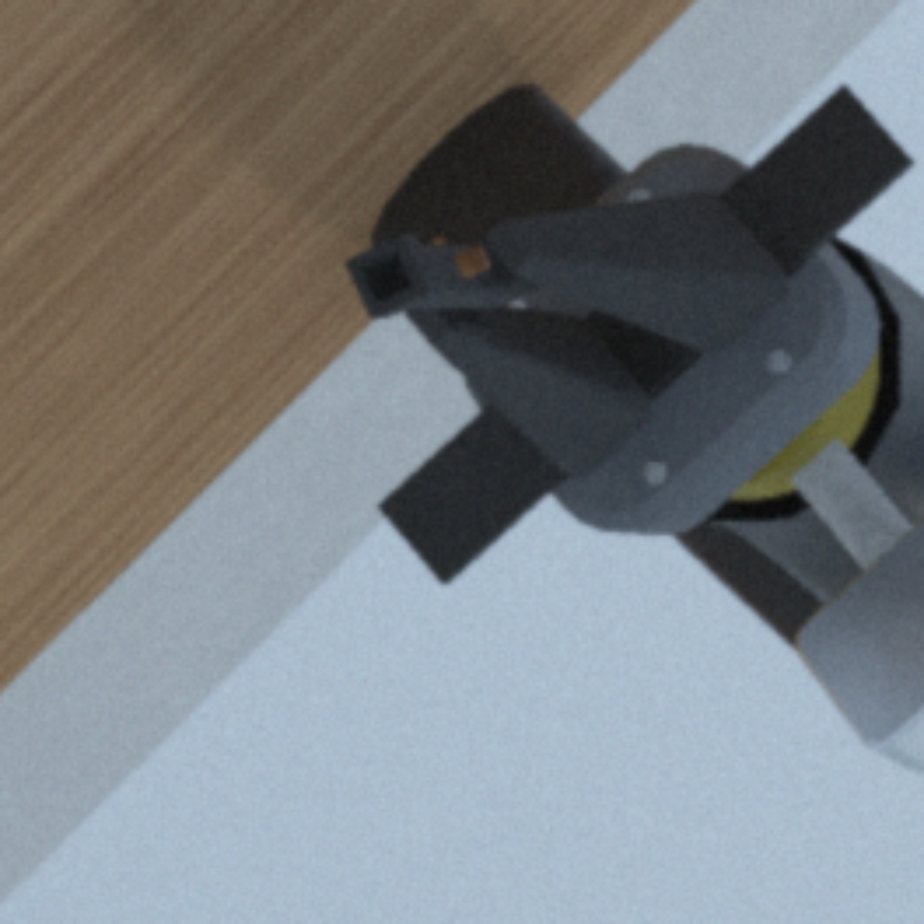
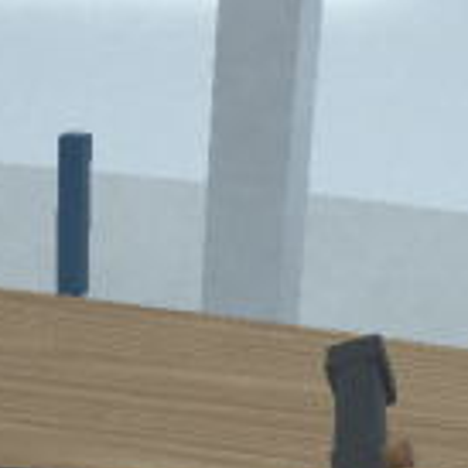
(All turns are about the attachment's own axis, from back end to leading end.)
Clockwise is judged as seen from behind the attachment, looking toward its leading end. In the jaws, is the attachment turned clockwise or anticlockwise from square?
anticlockwise
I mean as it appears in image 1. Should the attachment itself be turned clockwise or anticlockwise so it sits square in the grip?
anticlockwise
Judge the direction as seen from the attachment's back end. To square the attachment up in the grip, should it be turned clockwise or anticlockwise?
clockwise
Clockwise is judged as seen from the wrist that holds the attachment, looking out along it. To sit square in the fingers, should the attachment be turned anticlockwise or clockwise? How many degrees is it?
clockwise, 17 deg
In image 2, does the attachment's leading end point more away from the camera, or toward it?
away
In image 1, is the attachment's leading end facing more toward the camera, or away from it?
toward
